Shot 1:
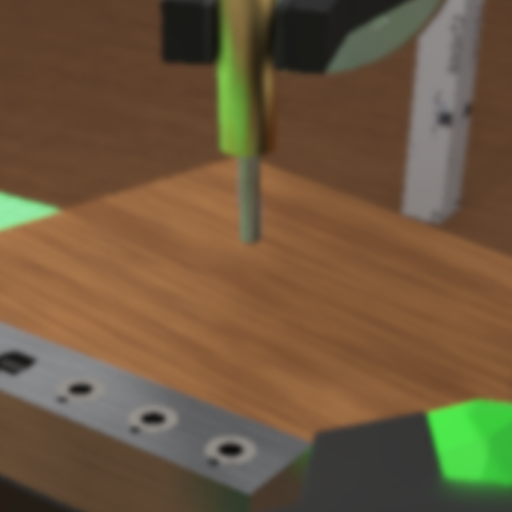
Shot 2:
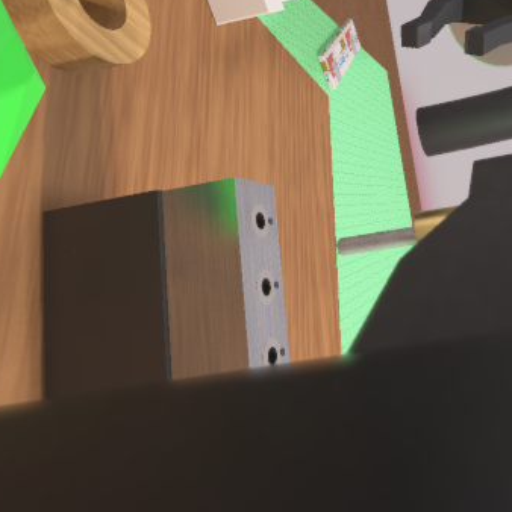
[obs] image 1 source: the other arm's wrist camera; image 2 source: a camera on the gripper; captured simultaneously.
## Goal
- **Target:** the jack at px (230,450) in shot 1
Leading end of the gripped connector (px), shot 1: (250, 241)
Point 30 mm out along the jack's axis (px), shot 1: (233, 297)
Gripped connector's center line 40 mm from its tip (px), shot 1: (246, 16)
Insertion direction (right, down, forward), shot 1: [-0.04, 0.83, 0.56]
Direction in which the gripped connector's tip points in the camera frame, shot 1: [0.00, 0.81, 0.59]
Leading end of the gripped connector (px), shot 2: (338, 247)
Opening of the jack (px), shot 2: (260, 220)
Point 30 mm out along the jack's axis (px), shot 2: (365, 201)
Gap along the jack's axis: 29.4 mm
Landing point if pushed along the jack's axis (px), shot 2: (214, 268)
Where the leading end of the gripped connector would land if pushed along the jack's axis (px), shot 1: (247, 382)
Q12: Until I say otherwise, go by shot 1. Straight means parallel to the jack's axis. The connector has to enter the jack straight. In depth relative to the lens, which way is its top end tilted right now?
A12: Toward the lens
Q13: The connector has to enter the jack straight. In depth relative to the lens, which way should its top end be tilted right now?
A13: Away from the lens
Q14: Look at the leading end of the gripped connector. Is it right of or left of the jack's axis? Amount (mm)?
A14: Right, 2.8 mm
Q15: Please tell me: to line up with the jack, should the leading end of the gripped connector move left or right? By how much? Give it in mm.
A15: Left, 2.8 mm
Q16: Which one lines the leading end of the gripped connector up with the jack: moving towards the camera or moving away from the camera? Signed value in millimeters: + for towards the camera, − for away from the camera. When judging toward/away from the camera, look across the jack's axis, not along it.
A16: +24.6
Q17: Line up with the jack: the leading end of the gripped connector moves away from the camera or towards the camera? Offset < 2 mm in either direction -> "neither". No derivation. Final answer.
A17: Towards
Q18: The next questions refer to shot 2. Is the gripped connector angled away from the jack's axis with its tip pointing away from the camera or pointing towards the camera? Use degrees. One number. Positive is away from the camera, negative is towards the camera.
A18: -3
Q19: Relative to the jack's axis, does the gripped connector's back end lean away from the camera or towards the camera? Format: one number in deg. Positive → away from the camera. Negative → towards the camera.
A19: +3
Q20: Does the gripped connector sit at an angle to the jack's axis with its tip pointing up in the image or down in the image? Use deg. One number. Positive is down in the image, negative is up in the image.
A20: -1
